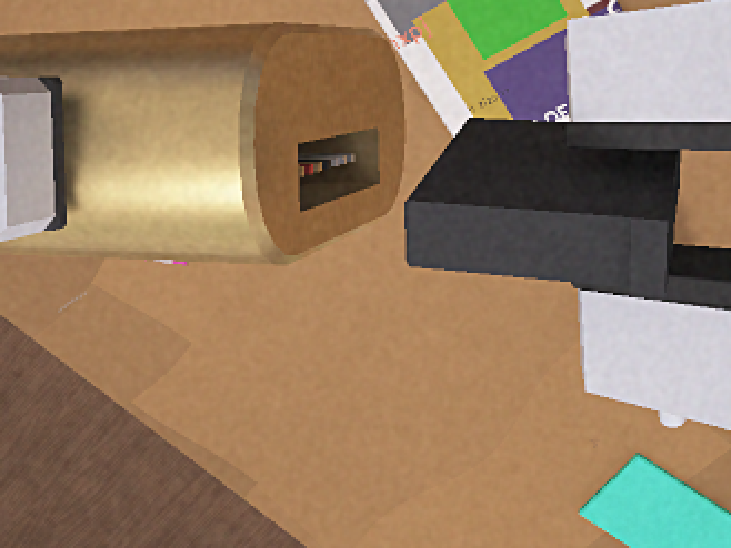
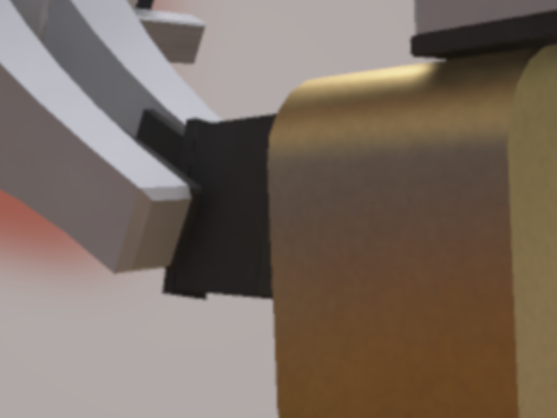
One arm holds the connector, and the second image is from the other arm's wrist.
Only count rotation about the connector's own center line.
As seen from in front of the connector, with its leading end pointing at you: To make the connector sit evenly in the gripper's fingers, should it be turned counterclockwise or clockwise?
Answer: counterclockwise
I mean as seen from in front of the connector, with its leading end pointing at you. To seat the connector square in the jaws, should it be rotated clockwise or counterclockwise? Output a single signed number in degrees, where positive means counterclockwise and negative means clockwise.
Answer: 13
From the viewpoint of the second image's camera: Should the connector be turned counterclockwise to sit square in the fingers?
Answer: yes
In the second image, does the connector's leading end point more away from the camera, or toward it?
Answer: toward
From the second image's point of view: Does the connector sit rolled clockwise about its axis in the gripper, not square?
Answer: yes
